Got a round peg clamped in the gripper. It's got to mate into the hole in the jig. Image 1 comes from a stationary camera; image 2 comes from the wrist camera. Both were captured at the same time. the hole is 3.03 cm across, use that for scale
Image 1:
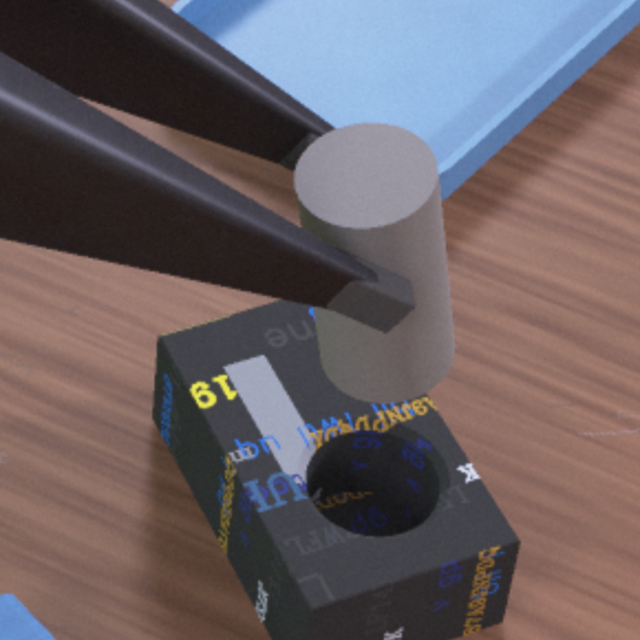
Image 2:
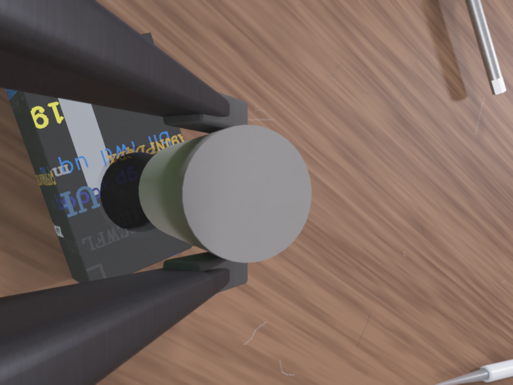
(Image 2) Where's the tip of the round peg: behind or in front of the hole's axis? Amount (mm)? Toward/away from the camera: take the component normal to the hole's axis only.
in front, 1.1 mm
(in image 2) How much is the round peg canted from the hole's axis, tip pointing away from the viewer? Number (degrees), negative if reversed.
10.4
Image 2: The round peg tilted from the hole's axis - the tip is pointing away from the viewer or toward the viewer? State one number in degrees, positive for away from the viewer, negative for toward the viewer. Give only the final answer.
10.4
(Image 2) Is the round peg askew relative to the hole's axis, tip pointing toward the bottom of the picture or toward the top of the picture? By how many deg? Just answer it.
up, 0.7°
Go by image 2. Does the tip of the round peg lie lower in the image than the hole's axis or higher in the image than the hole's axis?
higher
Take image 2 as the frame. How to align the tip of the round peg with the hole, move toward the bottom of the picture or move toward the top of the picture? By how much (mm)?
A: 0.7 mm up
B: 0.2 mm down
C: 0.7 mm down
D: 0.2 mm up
C
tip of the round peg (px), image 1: (387, 350)
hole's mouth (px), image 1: (373, 477)
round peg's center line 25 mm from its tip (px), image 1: (378, 273)
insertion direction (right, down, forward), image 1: [-0.03, 0.72, 0.69]
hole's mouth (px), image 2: (142, 192)
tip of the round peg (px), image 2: (186, 190)
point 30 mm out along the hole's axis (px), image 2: (173, 192)
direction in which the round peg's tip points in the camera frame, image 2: [-0.36, -0.02, 0.93]
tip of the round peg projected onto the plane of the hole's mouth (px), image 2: (139, 190)
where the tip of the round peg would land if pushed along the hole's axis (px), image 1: (368, 474)
